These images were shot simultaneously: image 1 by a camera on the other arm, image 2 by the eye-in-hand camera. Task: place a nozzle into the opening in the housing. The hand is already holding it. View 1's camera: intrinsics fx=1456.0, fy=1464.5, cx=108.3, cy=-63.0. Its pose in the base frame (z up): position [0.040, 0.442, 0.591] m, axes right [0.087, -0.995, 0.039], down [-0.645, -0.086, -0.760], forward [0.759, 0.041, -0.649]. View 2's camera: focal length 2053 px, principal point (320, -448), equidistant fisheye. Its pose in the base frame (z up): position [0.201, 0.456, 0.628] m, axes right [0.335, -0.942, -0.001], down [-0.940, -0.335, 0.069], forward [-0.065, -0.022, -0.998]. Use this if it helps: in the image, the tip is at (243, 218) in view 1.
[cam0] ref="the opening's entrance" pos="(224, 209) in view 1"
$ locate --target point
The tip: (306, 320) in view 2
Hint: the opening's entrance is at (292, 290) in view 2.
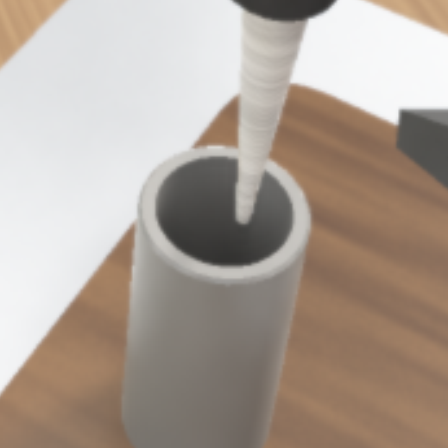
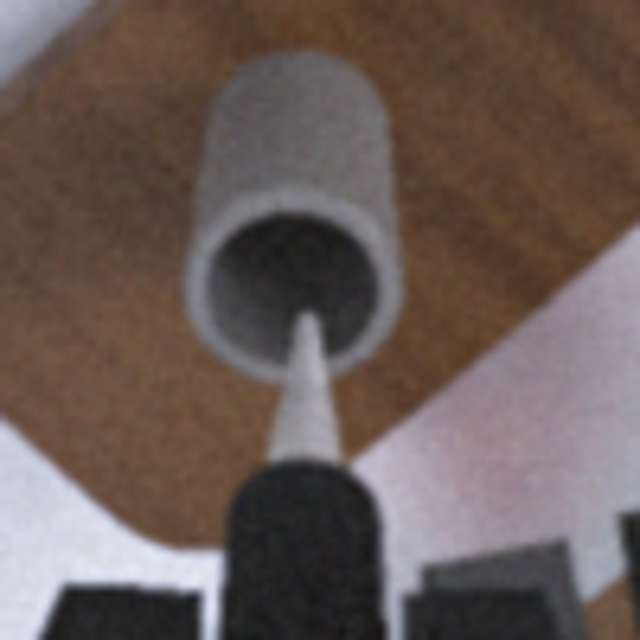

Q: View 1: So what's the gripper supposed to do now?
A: It's lined up and straight, so guide it straight in.
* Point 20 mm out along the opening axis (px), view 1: (244, 70)
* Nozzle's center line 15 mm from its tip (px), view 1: (259, 115)
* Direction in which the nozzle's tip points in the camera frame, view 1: [-0.04, 0.76, 0.65]
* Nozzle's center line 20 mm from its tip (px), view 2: (305, 438)
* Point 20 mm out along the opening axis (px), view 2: (288, 404)
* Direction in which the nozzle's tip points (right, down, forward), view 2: [0.00, -0.07, 1.00]
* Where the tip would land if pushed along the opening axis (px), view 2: (307, 315)
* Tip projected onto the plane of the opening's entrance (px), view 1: (242, 224)
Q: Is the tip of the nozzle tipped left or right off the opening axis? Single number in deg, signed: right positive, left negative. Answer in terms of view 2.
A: 0.0
